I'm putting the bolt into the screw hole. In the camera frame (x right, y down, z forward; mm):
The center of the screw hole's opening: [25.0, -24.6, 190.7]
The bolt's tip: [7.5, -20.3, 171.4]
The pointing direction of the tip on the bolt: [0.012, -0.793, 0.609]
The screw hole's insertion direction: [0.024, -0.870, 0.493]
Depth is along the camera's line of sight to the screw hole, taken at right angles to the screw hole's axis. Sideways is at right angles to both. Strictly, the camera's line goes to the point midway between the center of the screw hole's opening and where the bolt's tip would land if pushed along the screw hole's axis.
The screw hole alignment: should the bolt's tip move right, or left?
Right
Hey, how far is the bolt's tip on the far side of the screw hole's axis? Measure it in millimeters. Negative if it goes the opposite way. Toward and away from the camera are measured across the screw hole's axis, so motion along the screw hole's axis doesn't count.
-16
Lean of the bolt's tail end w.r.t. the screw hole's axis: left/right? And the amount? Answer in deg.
1° right
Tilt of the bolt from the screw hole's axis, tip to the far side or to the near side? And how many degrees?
8° to the far side
